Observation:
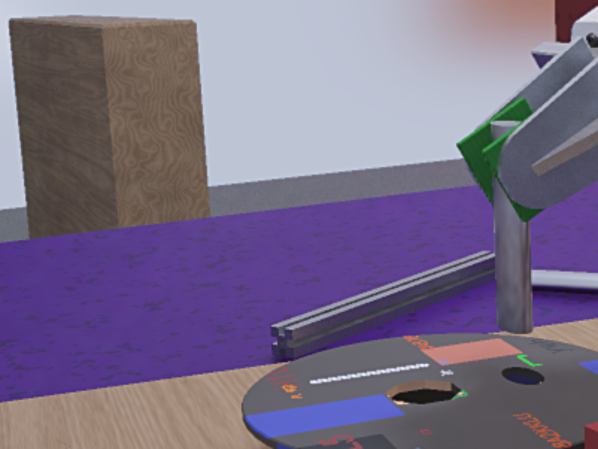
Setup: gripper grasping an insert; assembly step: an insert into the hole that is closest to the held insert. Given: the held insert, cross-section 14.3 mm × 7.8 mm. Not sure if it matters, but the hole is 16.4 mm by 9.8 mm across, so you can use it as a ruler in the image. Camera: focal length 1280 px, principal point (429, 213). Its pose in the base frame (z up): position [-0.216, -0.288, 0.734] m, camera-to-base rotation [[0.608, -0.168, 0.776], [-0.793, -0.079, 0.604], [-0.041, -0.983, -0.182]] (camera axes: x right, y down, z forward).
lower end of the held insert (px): (514, 327)
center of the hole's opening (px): (522, 375)
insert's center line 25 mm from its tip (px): (511, 232)
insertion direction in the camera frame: [0.04, 0.98, 0.18]
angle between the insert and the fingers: 60 deg
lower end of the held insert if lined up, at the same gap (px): (521, 325)
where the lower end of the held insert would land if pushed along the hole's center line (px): (516, 377)
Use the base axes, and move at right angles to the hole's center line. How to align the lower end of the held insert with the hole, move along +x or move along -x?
+x
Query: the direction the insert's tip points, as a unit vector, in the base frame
[0.00, 0.00, -1.00]
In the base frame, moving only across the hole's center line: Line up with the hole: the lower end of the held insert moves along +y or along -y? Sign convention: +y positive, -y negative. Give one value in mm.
-0.7
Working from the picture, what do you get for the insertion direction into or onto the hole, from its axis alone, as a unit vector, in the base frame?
[0.00, 0.00, -1.00]
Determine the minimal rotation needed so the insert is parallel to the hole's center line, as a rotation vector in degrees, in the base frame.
[0, 0, 0]
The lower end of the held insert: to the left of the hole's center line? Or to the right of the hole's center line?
left
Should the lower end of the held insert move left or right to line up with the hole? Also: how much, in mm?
1.7 mm right
